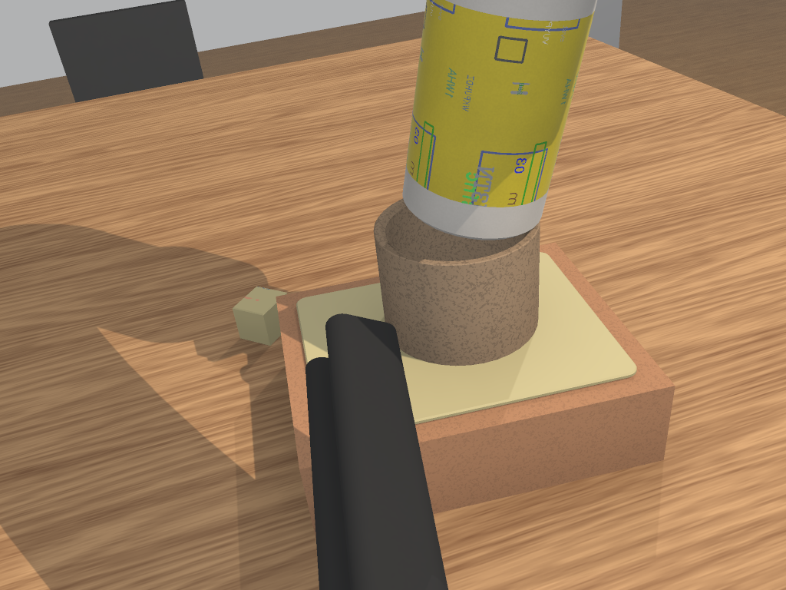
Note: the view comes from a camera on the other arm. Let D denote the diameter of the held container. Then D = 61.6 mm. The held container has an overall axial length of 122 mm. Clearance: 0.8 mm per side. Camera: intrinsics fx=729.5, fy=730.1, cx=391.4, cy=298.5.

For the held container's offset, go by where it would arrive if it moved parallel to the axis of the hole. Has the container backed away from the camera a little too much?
Yes
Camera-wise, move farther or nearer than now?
Nearer
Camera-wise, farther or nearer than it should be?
Farther
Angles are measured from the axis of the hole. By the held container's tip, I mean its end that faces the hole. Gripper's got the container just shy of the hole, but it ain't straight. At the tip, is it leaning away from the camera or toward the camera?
Away
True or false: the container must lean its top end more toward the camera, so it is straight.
False
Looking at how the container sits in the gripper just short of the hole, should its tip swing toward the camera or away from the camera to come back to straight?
Its tip should swing 2.2° toward the camera.
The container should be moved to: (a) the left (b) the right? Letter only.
a
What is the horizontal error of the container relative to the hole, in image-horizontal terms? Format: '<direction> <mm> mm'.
right 7.2 mm
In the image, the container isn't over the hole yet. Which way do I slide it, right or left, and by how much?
Left, 7.2 mm
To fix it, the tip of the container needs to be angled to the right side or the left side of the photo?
It needs to be angled to the right side.
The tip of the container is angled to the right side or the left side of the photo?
It is angled to the left side.
